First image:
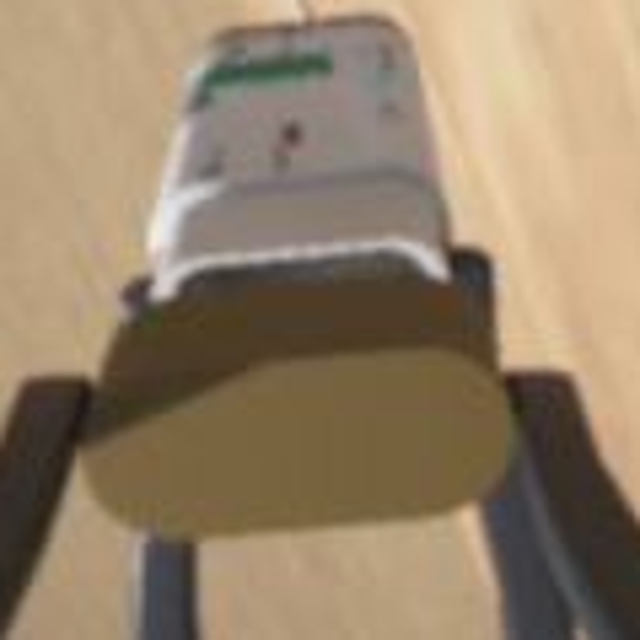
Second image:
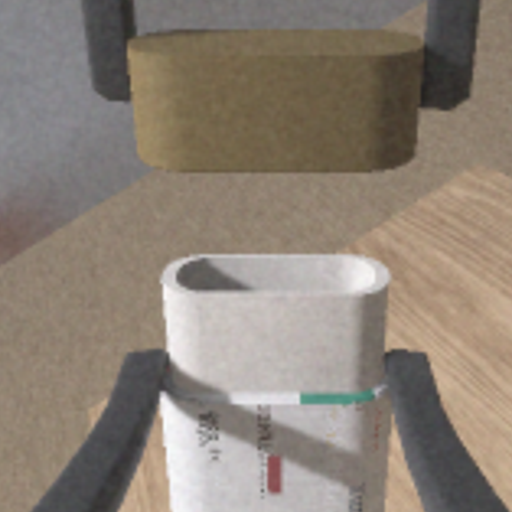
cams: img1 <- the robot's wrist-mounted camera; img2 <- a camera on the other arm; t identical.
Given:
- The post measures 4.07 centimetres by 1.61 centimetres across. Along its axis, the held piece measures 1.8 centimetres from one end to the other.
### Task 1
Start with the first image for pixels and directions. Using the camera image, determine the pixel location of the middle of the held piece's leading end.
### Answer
(299, 364)

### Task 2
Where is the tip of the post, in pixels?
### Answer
(300, 303)

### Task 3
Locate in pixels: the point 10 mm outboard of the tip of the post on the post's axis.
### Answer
(299, 339)

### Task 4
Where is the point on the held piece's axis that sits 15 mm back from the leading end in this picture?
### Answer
(297, 433)

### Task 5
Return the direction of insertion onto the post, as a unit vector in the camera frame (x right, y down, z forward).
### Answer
[-0.01, -0.48, 0.88]

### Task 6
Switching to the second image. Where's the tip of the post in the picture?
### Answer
(275, 273)

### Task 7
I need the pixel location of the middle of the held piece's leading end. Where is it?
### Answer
(277, 151)

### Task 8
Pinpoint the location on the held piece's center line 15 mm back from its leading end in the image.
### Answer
(276, 60)

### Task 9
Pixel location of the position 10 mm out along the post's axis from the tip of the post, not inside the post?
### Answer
(275, 222)

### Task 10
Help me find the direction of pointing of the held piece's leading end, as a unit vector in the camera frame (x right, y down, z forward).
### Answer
[0.00, 0.87, 0.49]

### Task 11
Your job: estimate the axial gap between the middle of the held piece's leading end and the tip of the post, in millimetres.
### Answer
21.7 mm

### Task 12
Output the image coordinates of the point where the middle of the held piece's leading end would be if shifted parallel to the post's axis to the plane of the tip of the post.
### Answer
(278, 266)

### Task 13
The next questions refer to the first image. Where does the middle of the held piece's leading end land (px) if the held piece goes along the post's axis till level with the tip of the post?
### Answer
(300, 282)

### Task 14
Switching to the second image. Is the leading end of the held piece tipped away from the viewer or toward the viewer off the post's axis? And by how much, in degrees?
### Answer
0°

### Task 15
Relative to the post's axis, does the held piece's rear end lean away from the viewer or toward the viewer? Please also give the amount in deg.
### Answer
0°

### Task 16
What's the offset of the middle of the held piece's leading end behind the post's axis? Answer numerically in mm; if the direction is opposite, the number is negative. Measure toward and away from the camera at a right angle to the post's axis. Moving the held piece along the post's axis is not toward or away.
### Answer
3.2

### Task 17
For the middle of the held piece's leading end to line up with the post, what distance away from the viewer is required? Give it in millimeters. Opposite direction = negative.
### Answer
-3.2

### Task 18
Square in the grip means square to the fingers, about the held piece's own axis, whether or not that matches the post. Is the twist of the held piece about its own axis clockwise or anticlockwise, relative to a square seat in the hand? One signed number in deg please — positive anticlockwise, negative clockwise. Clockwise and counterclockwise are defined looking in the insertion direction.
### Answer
5

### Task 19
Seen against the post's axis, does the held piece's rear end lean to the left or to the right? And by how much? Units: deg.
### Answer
0°

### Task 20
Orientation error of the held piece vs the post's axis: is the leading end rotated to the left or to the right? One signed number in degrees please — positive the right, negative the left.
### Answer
0

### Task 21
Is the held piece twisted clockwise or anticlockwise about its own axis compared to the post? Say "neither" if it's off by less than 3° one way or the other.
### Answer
neither

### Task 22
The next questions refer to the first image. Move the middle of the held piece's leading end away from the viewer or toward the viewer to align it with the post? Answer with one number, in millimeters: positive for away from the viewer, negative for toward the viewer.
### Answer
3.2

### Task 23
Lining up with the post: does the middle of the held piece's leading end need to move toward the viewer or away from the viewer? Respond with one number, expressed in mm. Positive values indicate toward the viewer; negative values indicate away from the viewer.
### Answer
-3.2
